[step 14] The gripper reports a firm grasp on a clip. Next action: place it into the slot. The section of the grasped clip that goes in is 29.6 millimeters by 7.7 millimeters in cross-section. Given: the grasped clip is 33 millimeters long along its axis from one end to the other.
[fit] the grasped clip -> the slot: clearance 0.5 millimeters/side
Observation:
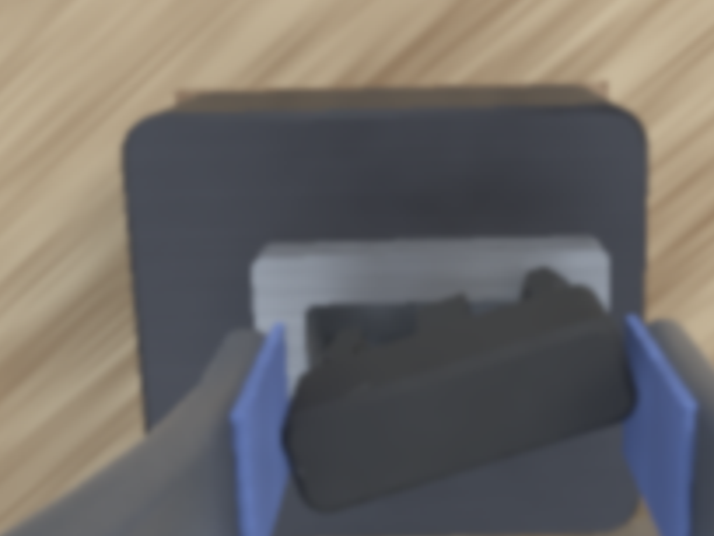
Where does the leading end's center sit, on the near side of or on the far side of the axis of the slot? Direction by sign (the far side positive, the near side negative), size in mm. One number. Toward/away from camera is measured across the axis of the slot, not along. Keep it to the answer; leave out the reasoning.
-1.0
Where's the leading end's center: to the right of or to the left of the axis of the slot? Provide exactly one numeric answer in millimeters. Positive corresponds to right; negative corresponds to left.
2.3
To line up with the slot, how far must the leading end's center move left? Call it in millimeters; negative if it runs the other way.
2.3
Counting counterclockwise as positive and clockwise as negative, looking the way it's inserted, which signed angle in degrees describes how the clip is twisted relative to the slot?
17.0°
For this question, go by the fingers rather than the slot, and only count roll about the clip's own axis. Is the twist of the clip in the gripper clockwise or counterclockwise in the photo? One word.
counterclockwise
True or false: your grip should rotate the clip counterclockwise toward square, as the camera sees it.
False
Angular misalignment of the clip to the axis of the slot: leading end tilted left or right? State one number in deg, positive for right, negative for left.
0.0
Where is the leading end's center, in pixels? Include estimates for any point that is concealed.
(451, 327)
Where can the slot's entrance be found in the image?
(432, 336)
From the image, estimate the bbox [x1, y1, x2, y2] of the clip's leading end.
[335, 264, 566, 390]
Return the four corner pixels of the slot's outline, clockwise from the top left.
(303, 304), (559, 298), (559, 368), (306, 374)
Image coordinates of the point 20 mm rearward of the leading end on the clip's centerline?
(455, 379)
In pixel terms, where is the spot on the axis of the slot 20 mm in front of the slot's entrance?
(433, 389)
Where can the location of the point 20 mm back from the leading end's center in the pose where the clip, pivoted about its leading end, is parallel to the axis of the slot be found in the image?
(455, 379)
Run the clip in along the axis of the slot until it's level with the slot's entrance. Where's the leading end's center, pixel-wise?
(450, 327)
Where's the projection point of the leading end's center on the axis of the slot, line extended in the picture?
(432, 337)
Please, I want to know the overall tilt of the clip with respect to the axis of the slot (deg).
0.0
